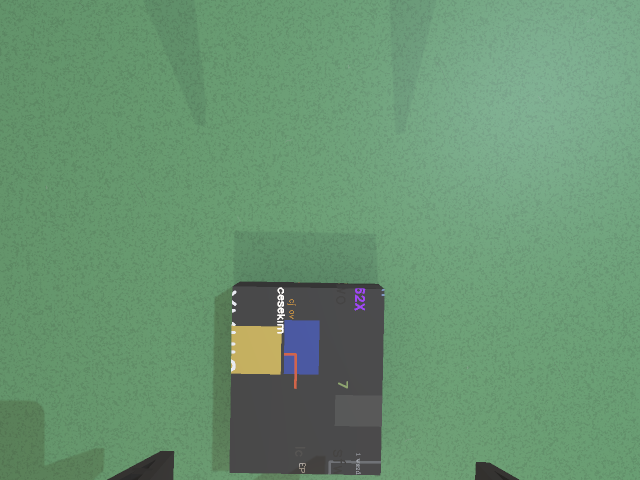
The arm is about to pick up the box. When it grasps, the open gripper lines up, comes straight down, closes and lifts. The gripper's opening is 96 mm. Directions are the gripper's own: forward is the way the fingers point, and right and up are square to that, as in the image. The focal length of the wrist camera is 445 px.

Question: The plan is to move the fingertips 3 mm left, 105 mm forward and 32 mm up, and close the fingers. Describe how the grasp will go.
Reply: It's held firmly, and lifts cleanly.
